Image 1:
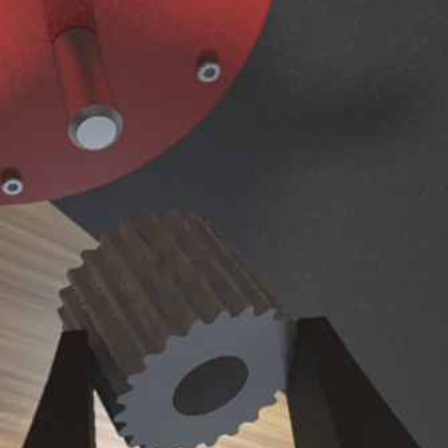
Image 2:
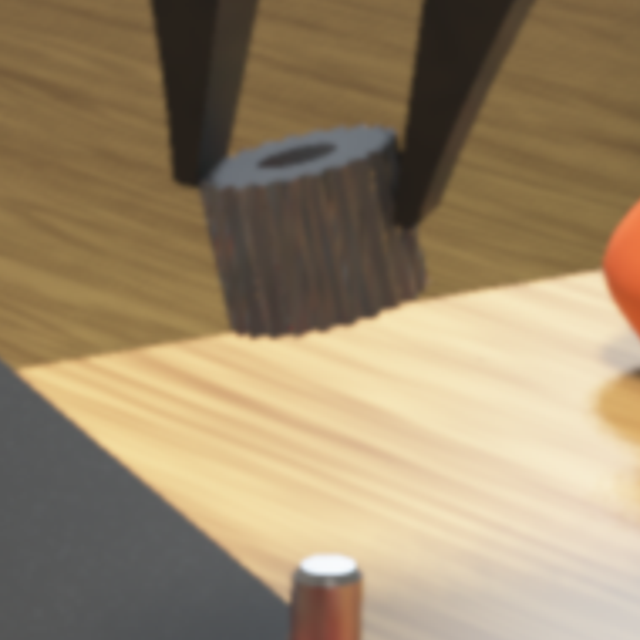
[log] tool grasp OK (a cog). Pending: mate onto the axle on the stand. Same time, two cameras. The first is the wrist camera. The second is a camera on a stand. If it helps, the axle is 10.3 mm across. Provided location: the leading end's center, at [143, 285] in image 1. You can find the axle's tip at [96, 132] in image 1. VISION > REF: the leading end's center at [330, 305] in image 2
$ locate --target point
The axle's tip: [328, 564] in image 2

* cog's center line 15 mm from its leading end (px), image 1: [187, 351]
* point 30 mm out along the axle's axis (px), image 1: [124, 246]
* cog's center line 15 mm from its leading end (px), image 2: [307, 204]
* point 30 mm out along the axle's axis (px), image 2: [336, 356]
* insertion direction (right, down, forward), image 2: [-0.05, 1.00, 0.08]
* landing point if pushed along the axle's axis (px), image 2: [319, 559]
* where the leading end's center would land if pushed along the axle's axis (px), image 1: [106, 141]
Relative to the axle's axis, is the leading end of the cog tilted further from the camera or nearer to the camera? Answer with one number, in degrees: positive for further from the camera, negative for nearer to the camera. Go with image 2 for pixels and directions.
+1
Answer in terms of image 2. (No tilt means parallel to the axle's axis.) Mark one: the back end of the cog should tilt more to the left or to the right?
right
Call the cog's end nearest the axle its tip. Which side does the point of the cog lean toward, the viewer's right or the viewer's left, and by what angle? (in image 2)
The viewer's right, 14°
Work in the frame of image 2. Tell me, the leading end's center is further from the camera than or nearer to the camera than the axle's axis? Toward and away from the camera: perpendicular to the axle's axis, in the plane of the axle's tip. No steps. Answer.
further
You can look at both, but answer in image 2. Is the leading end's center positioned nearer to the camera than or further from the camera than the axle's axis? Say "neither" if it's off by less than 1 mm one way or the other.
further
